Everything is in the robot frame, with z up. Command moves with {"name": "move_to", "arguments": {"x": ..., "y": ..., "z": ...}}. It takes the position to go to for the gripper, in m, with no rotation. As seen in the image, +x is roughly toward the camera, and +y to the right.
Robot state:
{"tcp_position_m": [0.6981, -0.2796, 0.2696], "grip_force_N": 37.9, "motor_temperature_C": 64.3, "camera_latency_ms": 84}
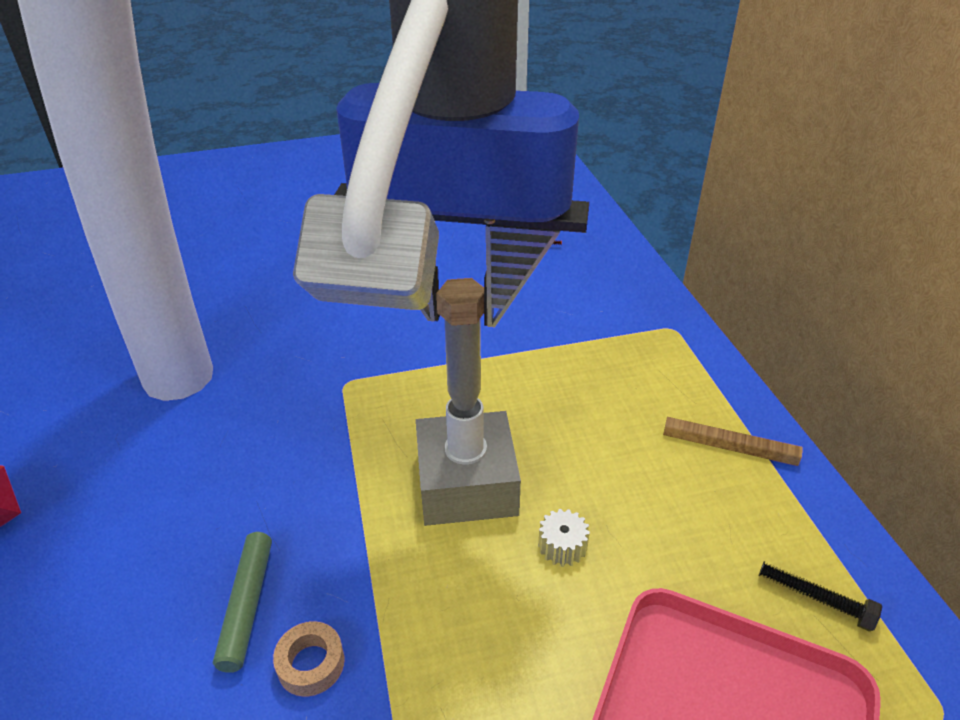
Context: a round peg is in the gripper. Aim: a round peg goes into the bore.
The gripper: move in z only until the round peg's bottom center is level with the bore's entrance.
{"name": "move_to", "arguments": {"x": 0.6981, "y": -0.2796, "z": 0.2665}}
